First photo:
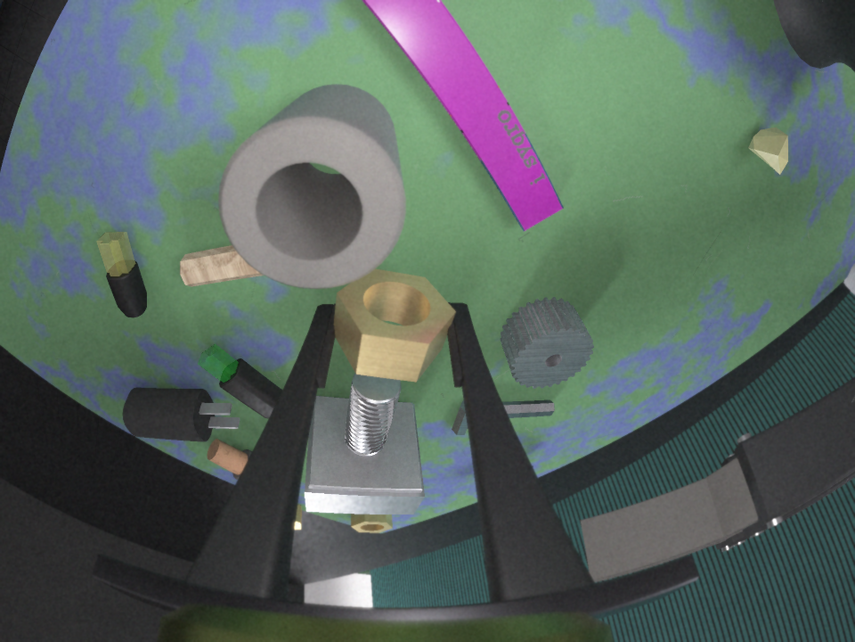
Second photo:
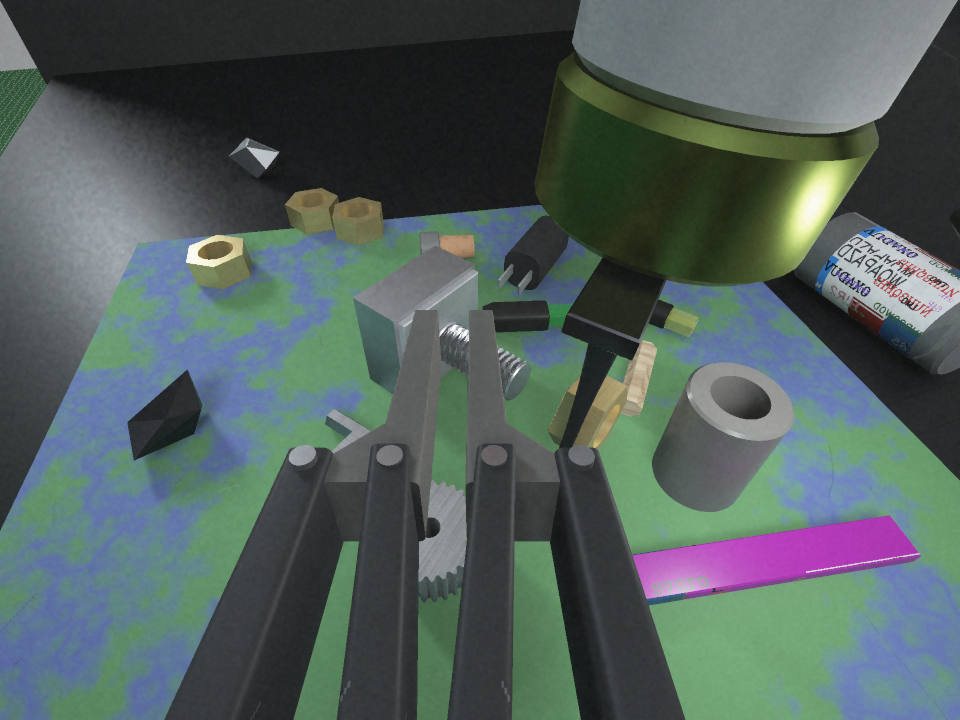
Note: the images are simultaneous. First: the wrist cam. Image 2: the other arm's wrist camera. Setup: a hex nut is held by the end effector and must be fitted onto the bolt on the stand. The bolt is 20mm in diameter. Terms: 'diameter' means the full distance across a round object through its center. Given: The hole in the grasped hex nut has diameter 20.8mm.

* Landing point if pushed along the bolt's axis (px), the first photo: [377, 390]
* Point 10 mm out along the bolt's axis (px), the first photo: [380, 365]
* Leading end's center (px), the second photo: [570, 405]
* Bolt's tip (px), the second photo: [519, 382]
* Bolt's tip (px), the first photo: [377, 382]

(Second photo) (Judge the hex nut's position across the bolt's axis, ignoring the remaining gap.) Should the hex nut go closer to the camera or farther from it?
Farther

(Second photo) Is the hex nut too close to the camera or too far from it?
Too close
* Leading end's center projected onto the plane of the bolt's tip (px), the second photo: [520, 376]
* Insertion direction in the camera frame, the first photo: [-0.23, 0.74, 0.63]
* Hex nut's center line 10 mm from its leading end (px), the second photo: [591, 417]
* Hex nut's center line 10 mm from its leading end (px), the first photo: [393, 319]
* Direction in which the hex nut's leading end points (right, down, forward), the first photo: [-0.23, 0.74, 0.63]
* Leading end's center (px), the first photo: [388, 341]
